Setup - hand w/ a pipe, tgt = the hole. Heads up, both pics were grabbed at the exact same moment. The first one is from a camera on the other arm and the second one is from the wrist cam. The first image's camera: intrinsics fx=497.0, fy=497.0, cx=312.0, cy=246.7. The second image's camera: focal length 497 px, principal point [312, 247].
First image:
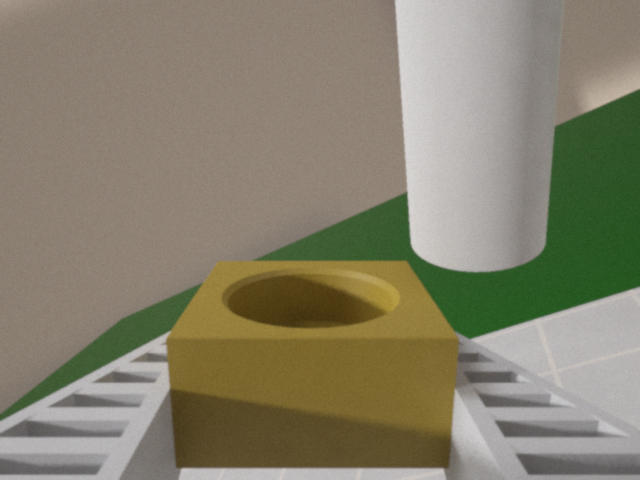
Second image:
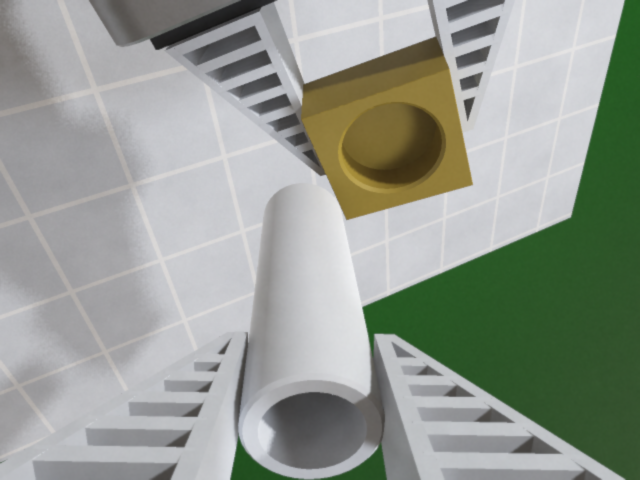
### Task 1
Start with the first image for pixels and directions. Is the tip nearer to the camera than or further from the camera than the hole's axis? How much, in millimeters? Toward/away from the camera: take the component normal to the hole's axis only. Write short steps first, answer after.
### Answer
The first image: tip at [475, 238], hole at [310, 292]
The second image: tip at [302, 220], hole at [391, 151]
Let g be the gap along the axis, d the offset away from the first image's camera, and s the offset to the right in the first image
s ≈ 33.4 mm
In the first image it looks 11.8 mm out along the axis: 0.94 g + 0.33 d - 0.06 s = 11.8
In the second image it looks 17.2 mm out along the axis: 0.56 g + 0.83 d - 0.05 s = 17.2
Solving: g = 8.8 mm, d = 16.8 mm
Answer: further, 16.8 mm

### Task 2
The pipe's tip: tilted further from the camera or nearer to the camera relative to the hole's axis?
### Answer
further

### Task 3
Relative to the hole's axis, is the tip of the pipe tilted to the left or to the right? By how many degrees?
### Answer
right, 6°

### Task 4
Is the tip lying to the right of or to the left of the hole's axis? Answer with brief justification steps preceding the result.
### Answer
Tip at [475, 238], hole at [310, 292]
Gap along the axis ≈ 8.8 mm
Pushed straight in, it lands at [472, 276]
Its miss has a component of 160.4 px to the right
Scale that way ≈ 4.8 px/mm
Offset = 160.4 / 4.8 = 33.4 mm
Answer: right
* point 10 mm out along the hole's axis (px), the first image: [310, 244]
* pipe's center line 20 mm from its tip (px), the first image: [475, 149]
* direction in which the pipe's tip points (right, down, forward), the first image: [0.15, 0.87, 0.47]
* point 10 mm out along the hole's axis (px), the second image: [394, 168]
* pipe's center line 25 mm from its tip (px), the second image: [304, 254]
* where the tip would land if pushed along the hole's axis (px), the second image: [303, 204]
